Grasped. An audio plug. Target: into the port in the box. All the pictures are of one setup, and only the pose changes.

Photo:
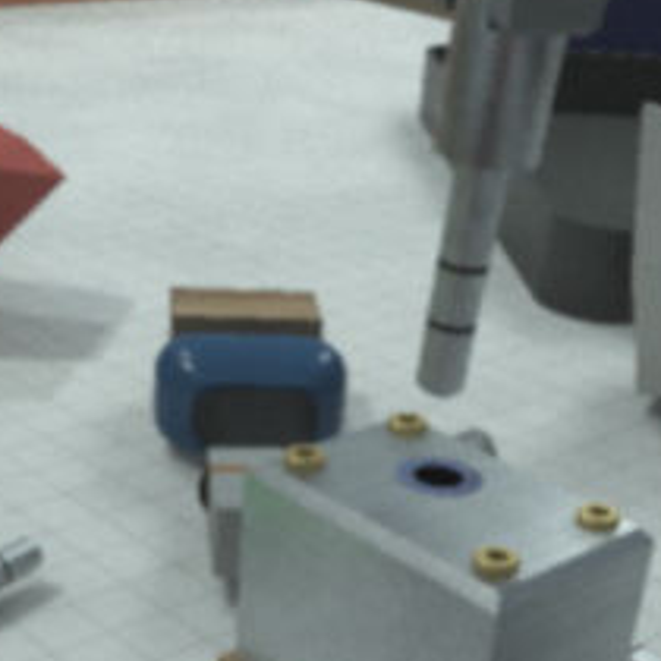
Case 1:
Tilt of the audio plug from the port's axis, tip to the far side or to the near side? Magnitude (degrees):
2 degrees to the far side
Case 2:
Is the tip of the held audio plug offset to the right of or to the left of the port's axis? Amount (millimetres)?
1.5 mm left

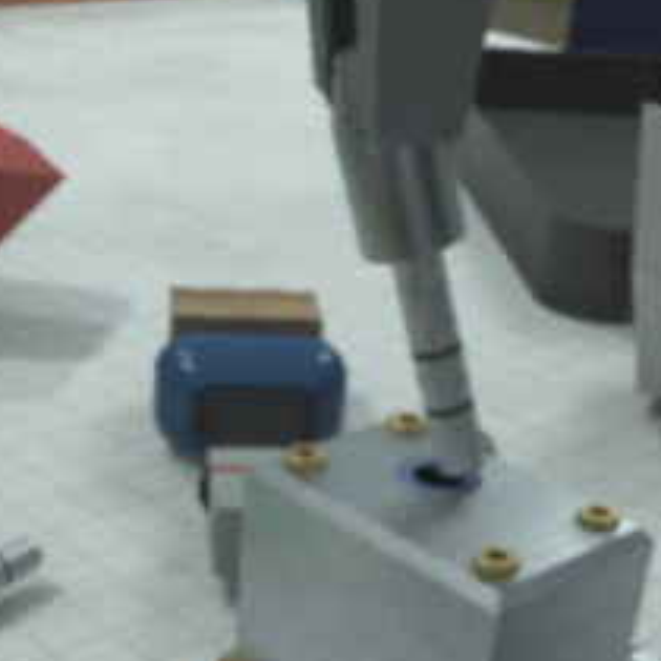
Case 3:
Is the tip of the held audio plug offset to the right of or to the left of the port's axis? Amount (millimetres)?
3.1 mm right

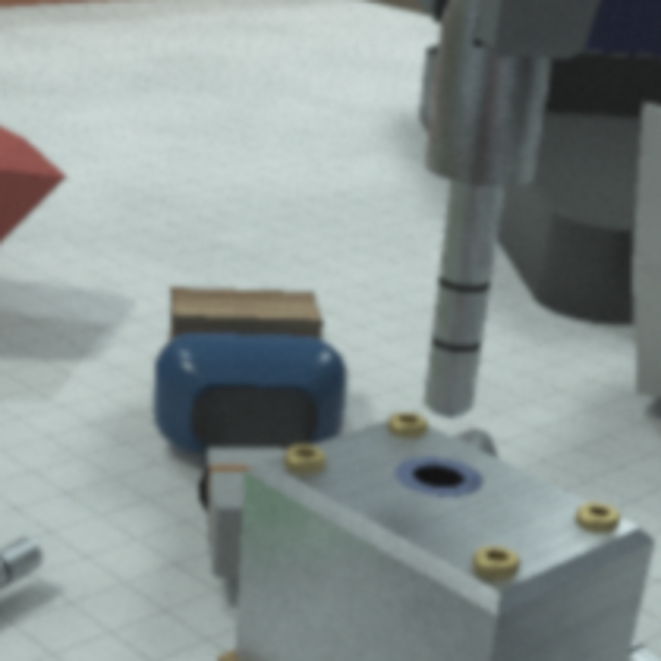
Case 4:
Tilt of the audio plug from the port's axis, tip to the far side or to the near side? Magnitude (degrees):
0 degrees
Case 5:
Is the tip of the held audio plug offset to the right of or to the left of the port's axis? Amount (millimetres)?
0.0 mm

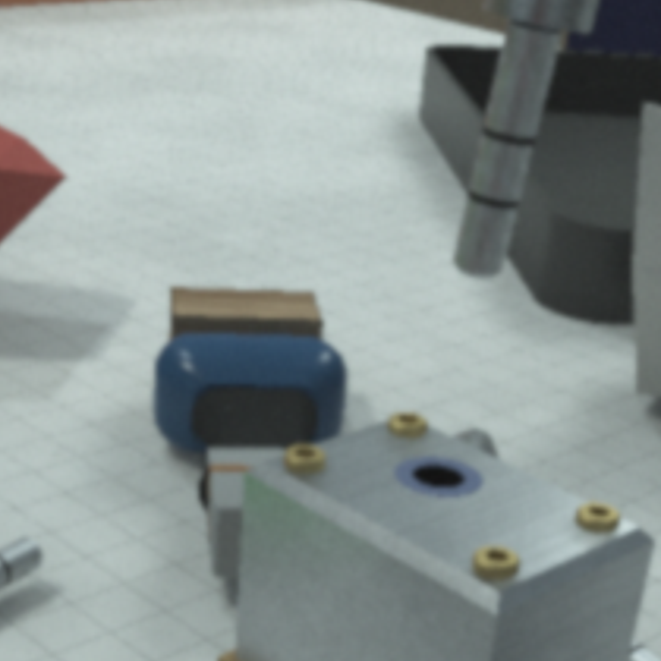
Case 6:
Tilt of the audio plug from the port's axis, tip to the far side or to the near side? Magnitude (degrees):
3 degrees to the near side
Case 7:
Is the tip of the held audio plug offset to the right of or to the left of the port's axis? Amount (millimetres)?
1.2 mm right

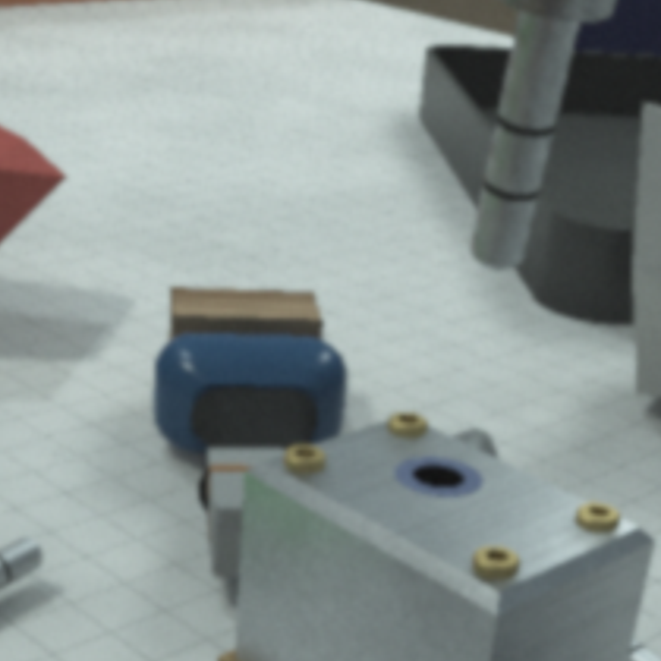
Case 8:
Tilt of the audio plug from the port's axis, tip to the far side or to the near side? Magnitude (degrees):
9 degrees to the far side
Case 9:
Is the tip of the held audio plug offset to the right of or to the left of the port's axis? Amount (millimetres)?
3.3 mm right

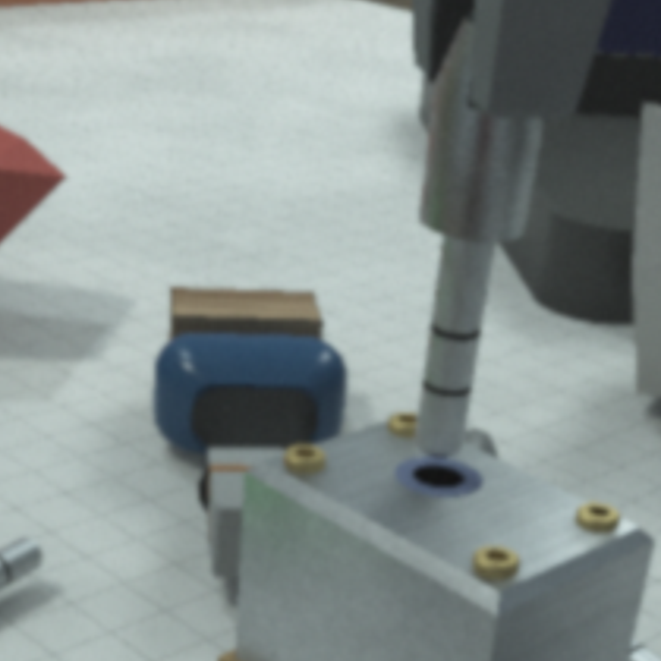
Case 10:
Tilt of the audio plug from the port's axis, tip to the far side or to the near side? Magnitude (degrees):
2 degrees to the far side
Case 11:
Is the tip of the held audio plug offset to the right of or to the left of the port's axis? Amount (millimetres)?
0.6 mm left

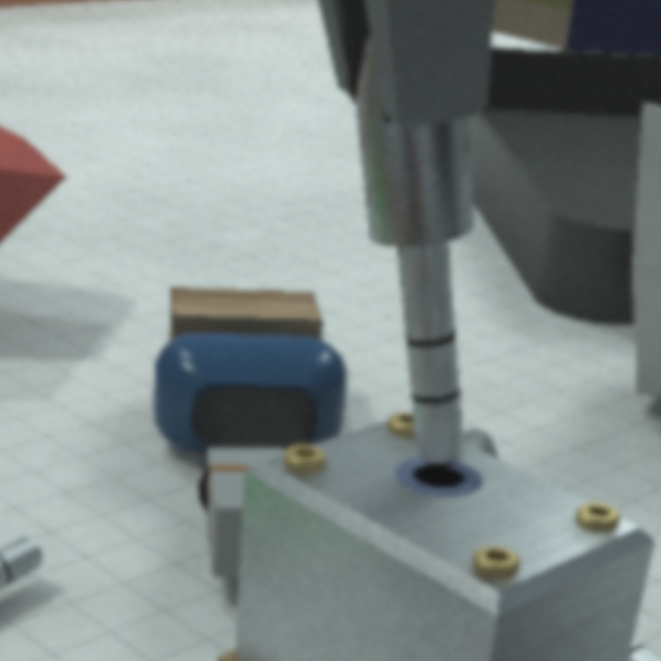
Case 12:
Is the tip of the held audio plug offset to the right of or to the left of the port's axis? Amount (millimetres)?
0.1 mm right

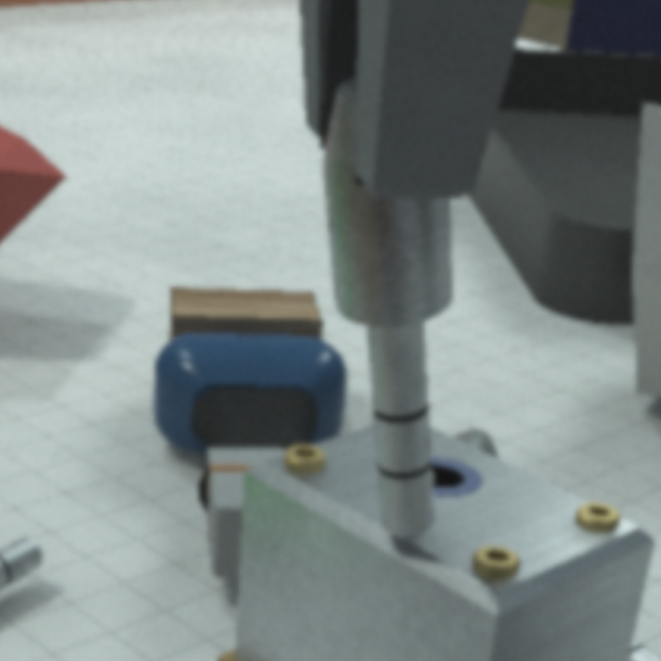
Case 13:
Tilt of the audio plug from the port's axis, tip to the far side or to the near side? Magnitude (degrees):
8 degrees to the far side
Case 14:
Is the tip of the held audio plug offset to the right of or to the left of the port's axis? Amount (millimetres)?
3.0 mm left
